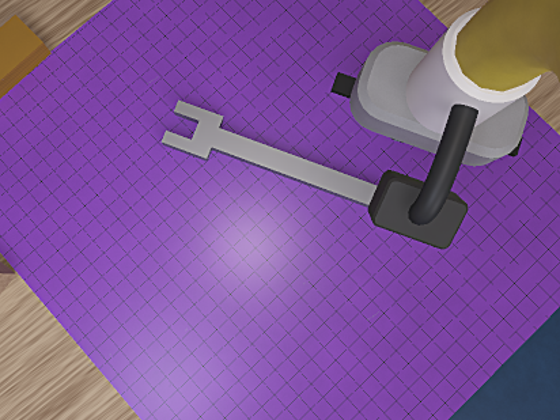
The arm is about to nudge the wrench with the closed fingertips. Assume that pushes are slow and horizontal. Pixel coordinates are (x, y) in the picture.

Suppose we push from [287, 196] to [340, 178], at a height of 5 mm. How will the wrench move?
It slides, and turns counterclockwise by about 10° (seen from above).
